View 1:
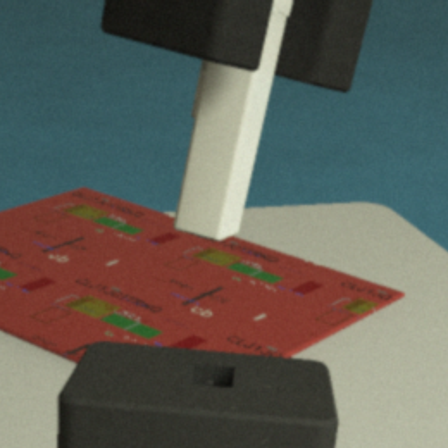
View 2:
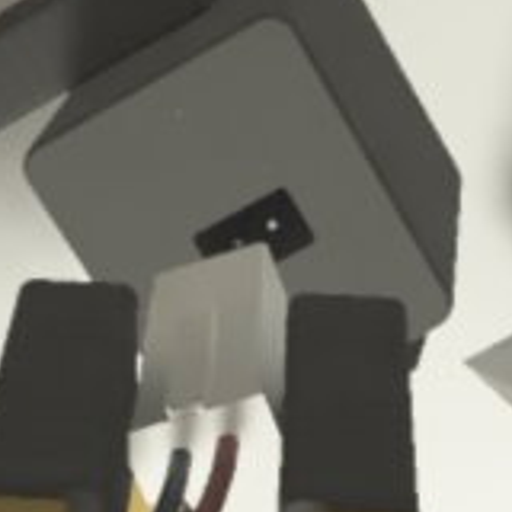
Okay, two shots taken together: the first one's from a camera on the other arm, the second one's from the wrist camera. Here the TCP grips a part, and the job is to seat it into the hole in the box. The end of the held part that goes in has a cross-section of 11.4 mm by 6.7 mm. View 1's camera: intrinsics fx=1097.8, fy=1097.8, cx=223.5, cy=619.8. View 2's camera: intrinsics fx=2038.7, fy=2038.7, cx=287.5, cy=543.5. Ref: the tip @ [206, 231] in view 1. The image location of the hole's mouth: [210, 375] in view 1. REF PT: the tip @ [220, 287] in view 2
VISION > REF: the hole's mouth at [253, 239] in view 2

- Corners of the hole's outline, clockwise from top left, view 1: [189, 363], [235, 367], [232, 388], [183, 383]
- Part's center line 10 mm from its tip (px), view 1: [222, 155]
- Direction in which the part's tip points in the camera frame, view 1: [-0.22, 0.86, 0.45]
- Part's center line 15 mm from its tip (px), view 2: [213, 363]
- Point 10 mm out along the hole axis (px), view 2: [242, 271]
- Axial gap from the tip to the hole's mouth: 20 mm
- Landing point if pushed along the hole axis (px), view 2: [244, 221]
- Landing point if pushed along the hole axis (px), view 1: [196, 373]
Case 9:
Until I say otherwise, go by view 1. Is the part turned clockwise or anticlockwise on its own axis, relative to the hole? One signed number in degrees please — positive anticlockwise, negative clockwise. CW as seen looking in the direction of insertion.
-12
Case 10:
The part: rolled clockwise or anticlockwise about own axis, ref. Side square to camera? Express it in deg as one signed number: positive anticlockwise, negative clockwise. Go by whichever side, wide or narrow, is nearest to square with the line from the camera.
-13
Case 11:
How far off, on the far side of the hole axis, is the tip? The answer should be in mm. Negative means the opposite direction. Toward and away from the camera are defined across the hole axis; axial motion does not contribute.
0
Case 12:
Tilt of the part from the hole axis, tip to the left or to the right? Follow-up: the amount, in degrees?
8 degrees left
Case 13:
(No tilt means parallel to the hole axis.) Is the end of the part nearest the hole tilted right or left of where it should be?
left
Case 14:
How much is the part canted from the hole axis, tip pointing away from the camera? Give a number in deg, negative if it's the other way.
0
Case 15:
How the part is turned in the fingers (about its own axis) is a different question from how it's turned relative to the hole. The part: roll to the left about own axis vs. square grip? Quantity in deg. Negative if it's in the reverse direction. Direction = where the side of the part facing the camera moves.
-22
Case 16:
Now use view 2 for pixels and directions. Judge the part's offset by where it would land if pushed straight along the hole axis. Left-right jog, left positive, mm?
-2 mm
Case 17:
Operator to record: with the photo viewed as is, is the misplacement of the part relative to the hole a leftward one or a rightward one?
Leftward
